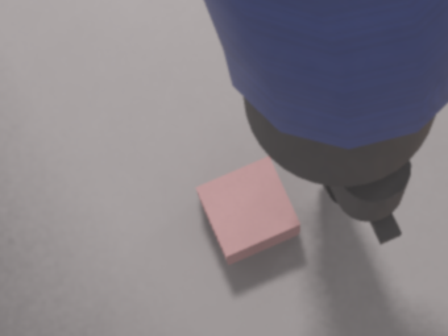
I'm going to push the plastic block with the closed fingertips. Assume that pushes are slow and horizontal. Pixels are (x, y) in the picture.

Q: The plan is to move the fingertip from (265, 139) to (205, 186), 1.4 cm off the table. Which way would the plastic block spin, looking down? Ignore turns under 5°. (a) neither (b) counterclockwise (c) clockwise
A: b
